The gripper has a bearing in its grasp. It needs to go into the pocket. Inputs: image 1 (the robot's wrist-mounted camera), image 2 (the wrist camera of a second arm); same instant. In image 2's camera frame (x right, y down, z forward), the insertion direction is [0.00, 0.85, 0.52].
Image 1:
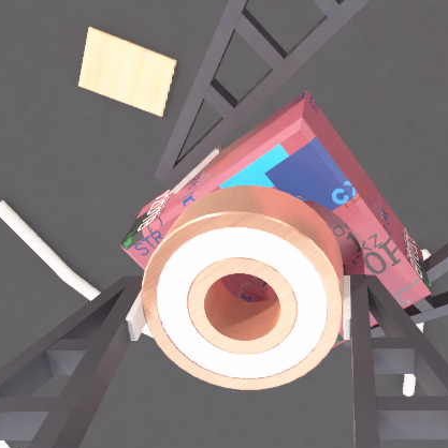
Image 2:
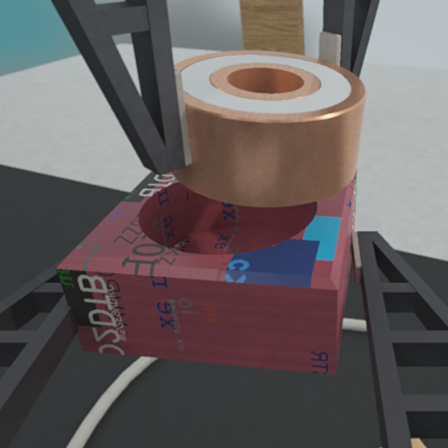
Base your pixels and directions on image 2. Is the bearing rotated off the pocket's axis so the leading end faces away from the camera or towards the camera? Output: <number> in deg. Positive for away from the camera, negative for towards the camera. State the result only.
5
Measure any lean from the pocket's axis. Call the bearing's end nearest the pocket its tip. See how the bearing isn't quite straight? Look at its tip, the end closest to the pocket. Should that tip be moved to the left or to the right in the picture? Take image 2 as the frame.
Right
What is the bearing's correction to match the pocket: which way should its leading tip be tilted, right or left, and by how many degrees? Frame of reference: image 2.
Right, 4 degrees
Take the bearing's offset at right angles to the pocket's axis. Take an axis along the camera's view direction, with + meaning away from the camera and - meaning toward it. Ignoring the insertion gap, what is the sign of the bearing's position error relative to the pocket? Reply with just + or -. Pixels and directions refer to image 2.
-
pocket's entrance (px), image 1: (282, 271)
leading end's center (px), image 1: (253, 272)
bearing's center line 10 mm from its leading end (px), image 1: (245, 296)
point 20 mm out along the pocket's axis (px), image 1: (273, 327)
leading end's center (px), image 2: (264, 157)
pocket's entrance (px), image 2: (229, 206)
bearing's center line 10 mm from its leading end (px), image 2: (265, 105)
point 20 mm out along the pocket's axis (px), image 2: (219, 105)
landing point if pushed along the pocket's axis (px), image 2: (267, 208)
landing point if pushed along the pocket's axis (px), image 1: (259, 245)
